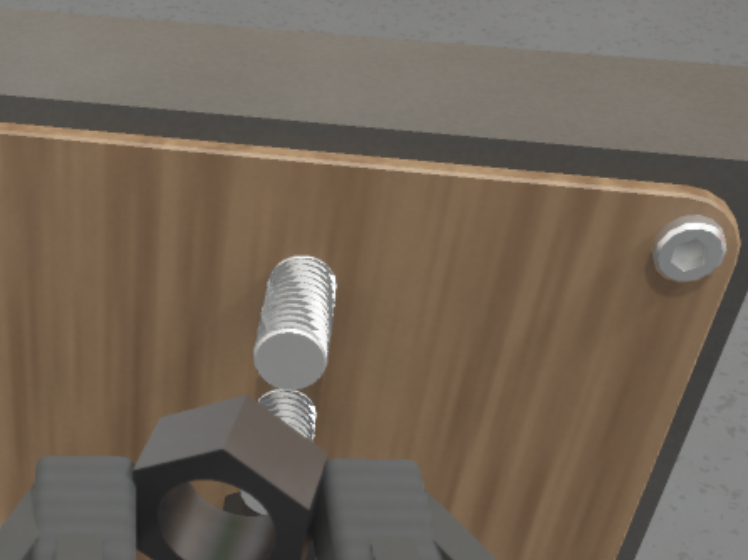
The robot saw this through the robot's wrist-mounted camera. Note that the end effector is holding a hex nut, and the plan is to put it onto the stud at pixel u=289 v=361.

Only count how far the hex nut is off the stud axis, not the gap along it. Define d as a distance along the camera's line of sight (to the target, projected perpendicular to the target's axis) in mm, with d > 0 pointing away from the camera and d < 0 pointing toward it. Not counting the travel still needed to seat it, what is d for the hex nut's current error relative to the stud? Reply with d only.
-15
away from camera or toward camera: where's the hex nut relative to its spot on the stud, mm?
toward camera, 15 mm
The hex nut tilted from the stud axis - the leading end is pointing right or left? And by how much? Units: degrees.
Right, 8 degrees
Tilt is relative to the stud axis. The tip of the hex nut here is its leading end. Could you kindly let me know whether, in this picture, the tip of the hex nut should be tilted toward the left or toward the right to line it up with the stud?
The tip should be tilted toward the left.
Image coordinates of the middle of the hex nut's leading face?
(239, 471)
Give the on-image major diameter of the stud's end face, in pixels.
73 px
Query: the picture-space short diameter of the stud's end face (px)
60 px
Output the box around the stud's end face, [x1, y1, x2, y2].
[253, 330, 326, 391]
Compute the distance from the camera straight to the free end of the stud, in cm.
13.3 cm
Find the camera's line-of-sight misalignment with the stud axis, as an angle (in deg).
34 degrees
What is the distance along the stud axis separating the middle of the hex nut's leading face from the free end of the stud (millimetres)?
37 mm
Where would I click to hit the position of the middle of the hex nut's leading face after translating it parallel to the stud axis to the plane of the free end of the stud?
(285, 230)
